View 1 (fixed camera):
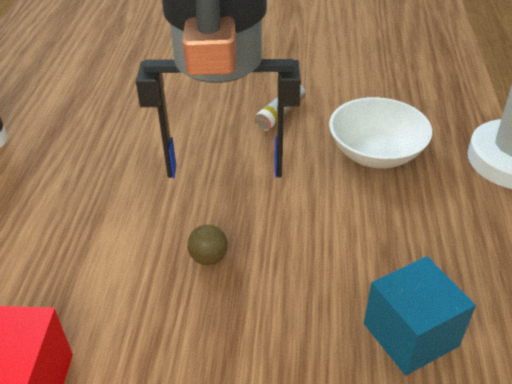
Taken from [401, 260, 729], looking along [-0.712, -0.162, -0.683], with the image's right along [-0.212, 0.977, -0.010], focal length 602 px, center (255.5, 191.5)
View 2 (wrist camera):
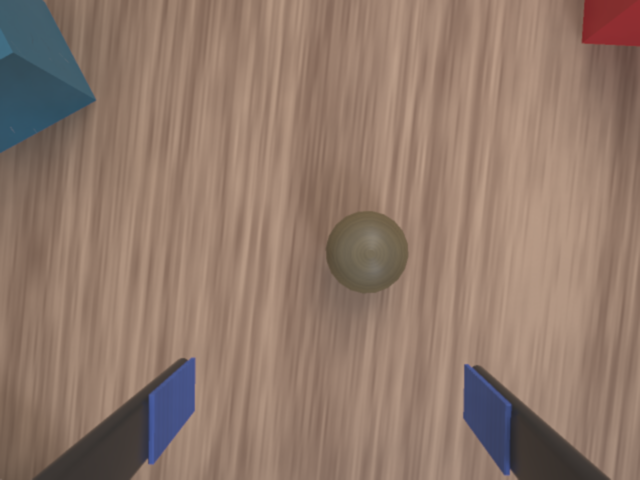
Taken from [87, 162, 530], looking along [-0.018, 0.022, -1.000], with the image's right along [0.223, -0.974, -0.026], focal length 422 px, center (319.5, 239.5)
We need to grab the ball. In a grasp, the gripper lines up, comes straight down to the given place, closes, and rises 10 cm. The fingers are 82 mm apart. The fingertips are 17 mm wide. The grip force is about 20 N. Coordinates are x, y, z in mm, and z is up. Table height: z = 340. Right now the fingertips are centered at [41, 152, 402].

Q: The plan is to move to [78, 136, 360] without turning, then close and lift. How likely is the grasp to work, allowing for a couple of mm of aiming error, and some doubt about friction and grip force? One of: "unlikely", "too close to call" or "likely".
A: likely

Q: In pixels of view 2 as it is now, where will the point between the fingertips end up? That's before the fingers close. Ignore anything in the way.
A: [390, 270]
